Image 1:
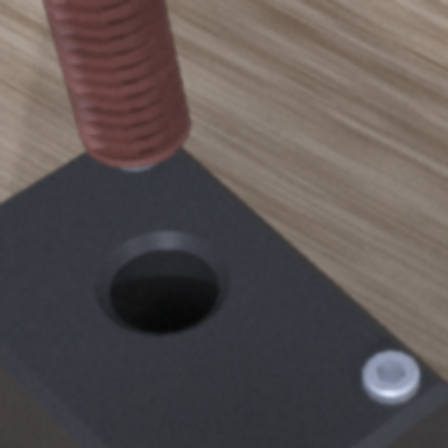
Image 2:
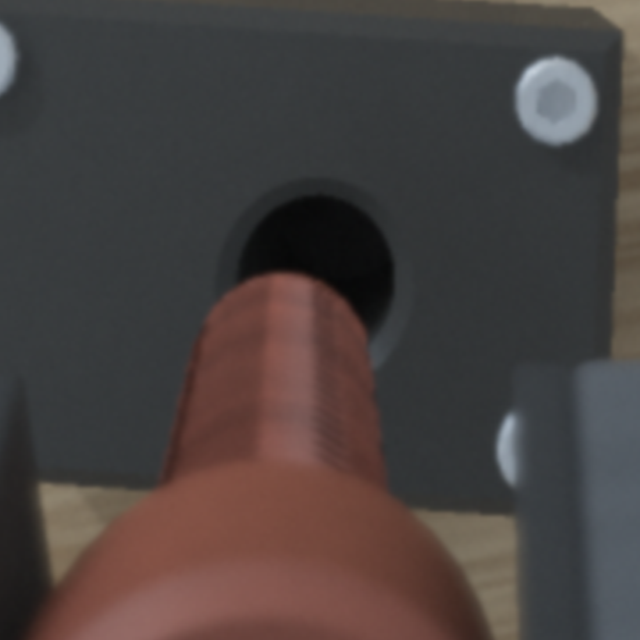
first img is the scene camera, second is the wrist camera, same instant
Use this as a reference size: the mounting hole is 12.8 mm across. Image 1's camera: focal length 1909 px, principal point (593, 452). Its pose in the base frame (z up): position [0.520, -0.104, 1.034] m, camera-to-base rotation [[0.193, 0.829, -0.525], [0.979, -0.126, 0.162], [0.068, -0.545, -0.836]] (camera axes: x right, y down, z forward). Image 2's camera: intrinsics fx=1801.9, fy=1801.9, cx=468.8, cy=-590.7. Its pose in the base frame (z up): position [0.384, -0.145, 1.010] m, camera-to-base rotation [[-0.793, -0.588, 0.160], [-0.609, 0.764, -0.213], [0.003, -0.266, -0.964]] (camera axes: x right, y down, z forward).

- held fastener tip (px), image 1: (136, 131)
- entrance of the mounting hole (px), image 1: (162, 282)
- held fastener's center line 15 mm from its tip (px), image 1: (109, 22)
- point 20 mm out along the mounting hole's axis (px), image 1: (140, 169)
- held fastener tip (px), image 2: (279, 368)
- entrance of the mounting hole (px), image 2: (314, 284)
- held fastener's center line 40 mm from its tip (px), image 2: (265, 604)
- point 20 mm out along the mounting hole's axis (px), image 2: (291, 342)
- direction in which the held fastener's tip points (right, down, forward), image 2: [-0.09, 0.25, 0.96]
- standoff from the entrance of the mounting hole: 26.0 mm
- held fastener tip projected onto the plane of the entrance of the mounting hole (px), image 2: (312, 287)
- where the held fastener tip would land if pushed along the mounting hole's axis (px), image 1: (165, 282)

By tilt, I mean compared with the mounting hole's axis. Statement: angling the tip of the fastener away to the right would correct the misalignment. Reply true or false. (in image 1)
false

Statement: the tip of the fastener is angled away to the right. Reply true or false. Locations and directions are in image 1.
true

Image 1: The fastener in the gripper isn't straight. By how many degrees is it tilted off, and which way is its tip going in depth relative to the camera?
4°, tip toward the camera

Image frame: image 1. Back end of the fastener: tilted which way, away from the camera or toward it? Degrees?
Away from the camera, 4°
